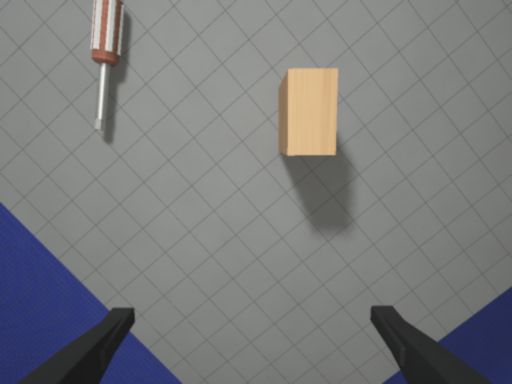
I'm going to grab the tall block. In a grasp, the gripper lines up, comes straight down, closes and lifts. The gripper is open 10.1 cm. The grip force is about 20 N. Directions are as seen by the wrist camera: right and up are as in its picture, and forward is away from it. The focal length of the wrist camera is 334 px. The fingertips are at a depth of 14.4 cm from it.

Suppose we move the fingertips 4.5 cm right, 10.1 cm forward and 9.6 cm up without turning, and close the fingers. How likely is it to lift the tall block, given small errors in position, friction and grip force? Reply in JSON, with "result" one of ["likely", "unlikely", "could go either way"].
{"result": "likely"}

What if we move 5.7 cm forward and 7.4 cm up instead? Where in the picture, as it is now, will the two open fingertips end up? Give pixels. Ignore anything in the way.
(169, 156) and (337, 156)

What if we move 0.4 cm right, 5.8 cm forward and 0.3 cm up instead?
(176, 274) and (344, 273)

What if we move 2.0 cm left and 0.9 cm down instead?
(87, 336) and (323, 334)

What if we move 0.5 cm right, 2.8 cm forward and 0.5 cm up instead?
(165, 284) and (361, 282)

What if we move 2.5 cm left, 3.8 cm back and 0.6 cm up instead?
(12, 339) and (332, 336)

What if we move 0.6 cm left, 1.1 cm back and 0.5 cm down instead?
(110, 337) and (364, 335)

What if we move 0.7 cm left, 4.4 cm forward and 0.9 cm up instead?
(151, 269) and (331, 268)
